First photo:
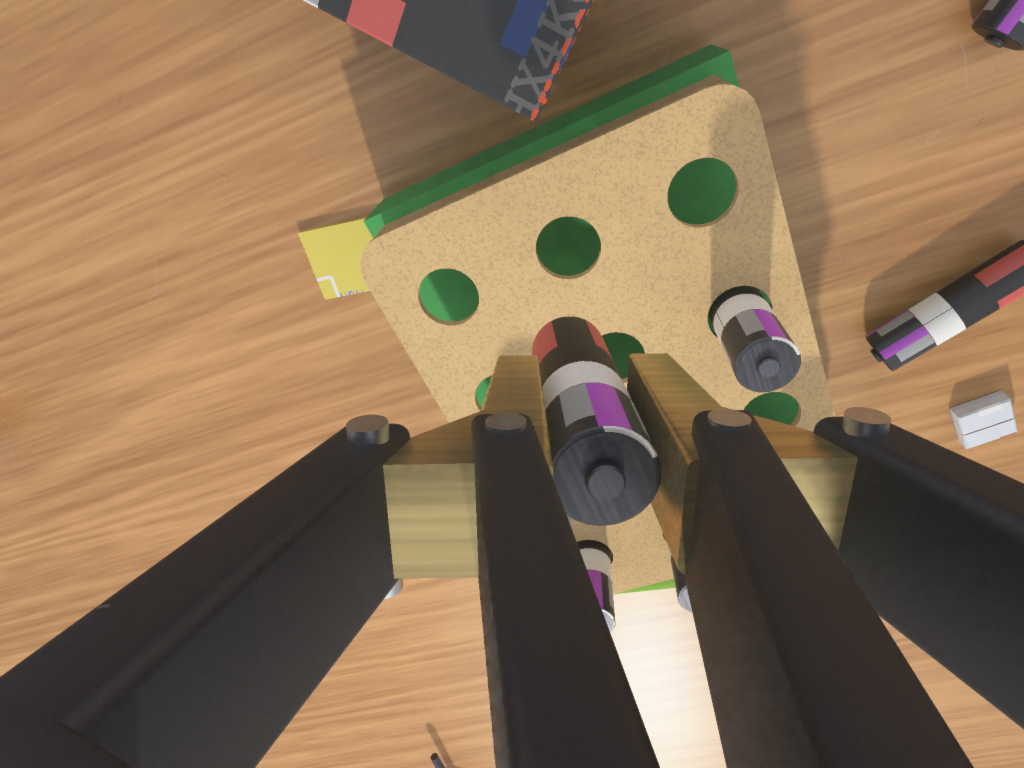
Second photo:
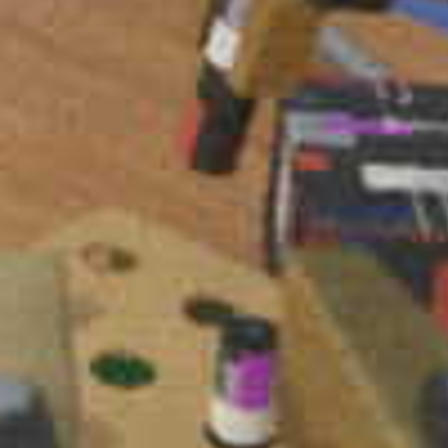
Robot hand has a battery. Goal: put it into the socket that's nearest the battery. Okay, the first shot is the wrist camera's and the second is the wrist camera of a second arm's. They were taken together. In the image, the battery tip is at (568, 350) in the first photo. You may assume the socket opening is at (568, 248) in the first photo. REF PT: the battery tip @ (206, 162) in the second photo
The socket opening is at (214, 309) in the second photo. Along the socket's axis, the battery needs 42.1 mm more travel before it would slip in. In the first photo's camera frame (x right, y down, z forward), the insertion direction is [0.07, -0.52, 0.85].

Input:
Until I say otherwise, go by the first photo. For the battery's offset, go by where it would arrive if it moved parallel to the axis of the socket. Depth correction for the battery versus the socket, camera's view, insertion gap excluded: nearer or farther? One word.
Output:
nearer
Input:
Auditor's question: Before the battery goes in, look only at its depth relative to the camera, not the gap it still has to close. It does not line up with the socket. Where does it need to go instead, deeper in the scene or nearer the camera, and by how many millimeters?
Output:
Nearer the camera, 6.2 mm
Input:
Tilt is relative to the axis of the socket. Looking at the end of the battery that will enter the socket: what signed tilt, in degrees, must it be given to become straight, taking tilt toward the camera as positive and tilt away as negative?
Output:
9.3°
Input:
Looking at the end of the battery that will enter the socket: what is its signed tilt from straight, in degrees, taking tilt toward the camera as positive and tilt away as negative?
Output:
-9.3°
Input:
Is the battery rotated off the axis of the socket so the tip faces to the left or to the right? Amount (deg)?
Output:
Left, 5.1°
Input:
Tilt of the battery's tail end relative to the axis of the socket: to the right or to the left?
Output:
Right
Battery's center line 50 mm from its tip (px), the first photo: (604, 479)
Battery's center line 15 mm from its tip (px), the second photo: (224, 105)
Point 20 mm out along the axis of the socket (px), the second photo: (221, 240)
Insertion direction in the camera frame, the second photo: [-0.01, 0.82, 0.57]
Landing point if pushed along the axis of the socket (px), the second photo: (191, 314)
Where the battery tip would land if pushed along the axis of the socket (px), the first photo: (567, 272)
